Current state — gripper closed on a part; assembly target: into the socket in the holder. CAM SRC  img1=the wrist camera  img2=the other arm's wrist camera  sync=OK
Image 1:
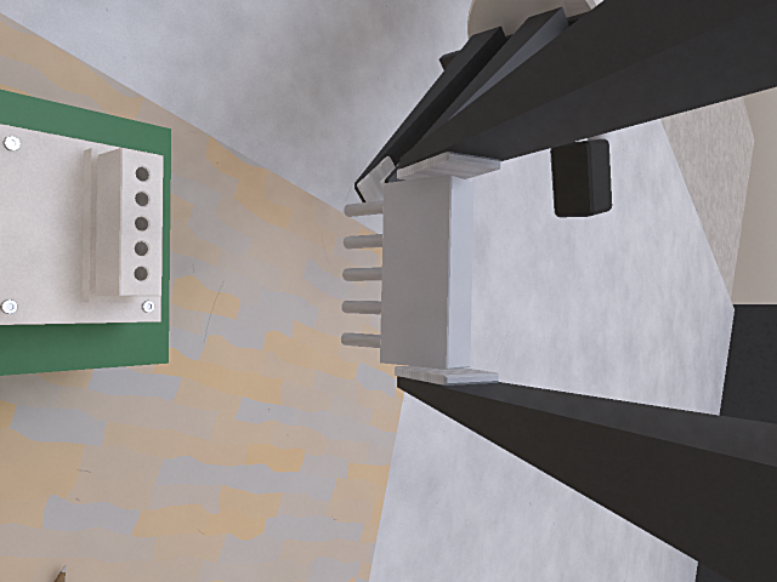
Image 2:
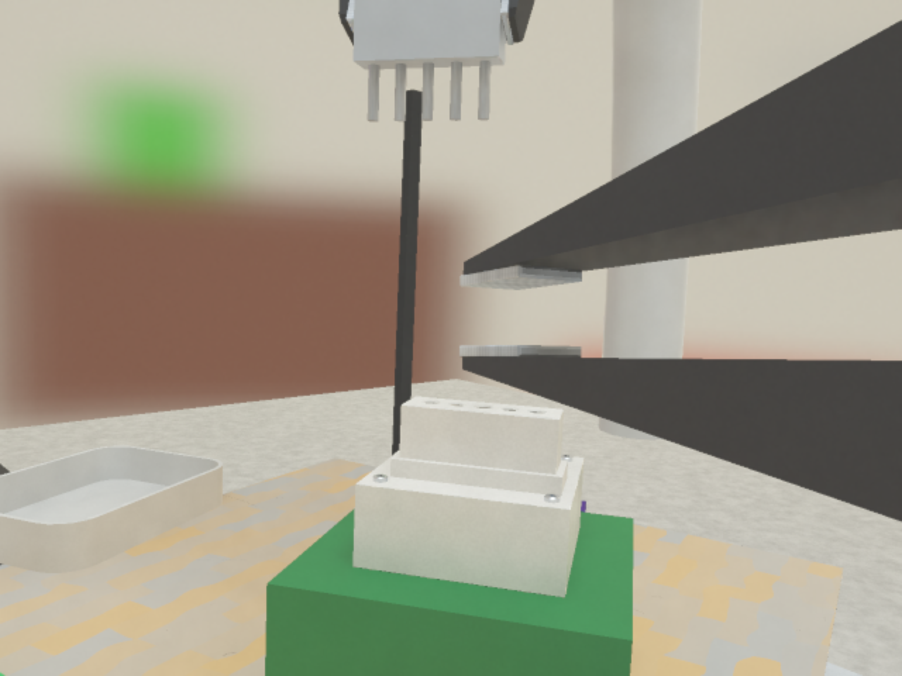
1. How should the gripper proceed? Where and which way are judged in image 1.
Shift the part 19 mm toward the top of the picture and 7 mm to the near side. Then slide it straight in.
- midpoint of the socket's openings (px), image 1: (142, 223)
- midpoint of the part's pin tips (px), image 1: (346, 274)
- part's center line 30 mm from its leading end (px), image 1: (445, 273)
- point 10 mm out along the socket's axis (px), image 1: (158, 221)
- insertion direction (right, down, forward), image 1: [-0.76, 0.01, 0.65]
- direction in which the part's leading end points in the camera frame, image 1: [-0.76, 0.00, 0.65]
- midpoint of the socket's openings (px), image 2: (483, 406)
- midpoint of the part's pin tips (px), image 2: (427, 120)
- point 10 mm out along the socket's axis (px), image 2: (484, 373)
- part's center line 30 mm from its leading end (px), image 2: (430, 8)
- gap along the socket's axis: 81 mm
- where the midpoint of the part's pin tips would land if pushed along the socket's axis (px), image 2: (415, 407)
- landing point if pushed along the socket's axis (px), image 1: (170, 280)

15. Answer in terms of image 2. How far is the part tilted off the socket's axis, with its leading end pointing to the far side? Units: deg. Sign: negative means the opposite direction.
0
